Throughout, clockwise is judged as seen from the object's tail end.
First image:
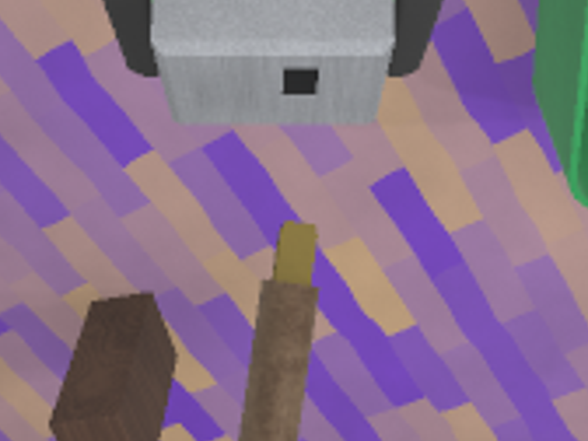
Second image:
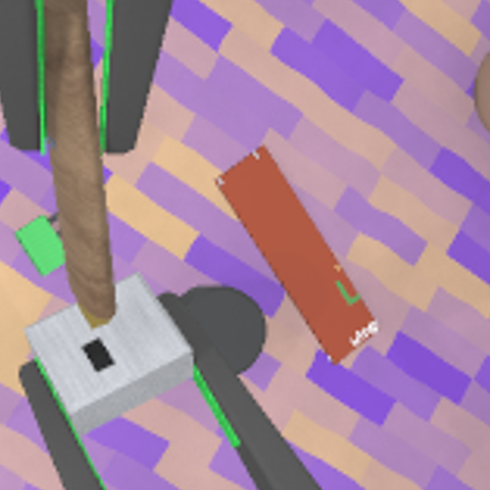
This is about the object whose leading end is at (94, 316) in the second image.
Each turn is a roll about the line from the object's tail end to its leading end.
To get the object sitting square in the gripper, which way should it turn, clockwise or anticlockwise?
Clockwise
